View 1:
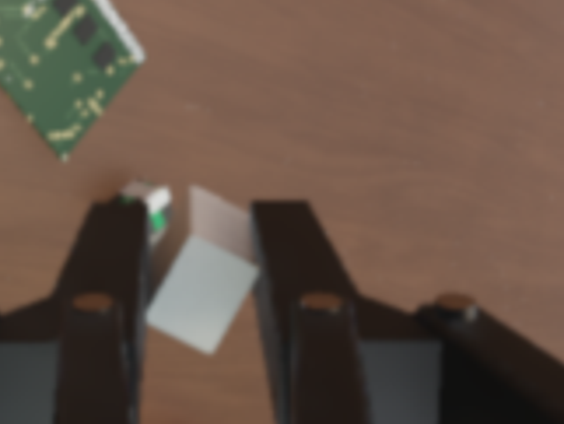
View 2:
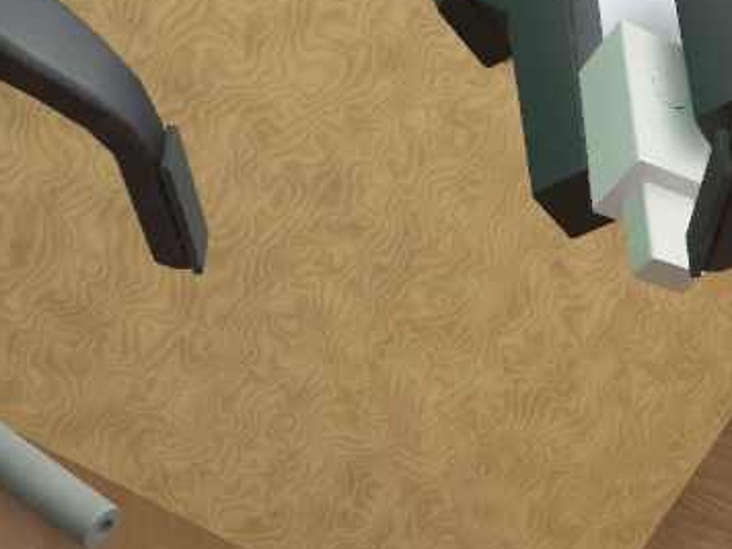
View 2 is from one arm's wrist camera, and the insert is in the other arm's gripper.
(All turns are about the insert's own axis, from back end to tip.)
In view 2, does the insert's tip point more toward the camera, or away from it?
Toward

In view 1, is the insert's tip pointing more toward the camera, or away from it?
Away

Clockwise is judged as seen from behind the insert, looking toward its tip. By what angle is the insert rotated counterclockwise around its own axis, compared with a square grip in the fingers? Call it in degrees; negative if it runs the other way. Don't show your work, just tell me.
-28.4

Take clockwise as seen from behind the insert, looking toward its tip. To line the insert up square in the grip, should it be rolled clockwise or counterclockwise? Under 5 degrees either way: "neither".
Counterclockwise

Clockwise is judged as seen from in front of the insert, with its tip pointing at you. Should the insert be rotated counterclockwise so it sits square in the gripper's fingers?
No
